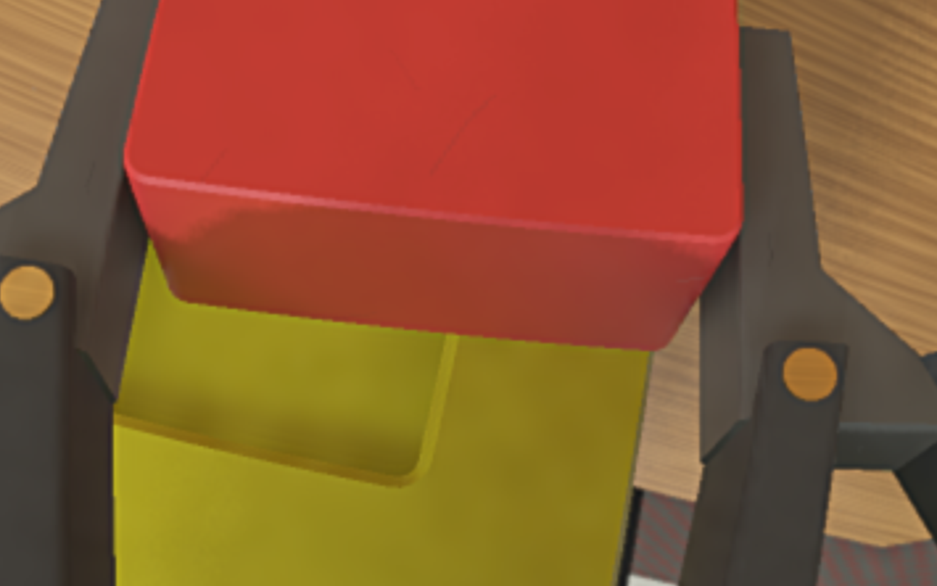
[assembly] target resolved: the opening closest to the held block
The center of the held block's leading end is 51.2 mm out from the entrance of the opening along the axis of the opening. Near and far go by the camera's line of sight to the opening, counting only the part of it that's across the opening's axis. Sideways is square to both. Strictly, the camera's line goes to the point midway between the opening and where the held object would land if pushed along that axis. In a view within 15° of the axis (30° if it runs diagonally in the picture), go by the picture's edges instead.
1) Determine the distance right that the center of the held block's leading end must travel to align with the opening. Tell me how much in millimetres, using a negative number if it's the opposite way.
-25.5
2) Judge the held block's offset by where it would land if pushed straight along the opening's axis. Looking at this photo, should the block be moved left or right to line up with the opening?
It should be moved left.
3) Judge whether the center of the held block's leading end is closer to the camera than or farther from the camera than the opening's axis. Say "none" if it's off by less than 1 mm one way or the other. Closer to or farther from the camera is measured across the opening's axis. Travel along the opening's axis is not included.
closer
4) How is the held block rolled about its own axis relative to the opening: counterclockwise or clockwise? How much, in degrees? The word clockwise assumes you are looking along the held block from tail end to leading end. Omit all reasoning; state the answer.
7 degrees counterclockwise
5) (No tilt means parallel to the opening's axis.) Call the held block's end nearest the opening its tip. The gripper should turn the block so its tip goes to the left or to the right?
So the tip goes to the right.
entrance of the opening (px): [258, 330]
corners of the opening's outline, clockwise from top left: [124, 195], [461, 258], [413, 476], [59, 396]
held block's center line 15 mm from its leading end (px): [440, 120]
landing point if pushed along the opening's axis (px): [465, 343]
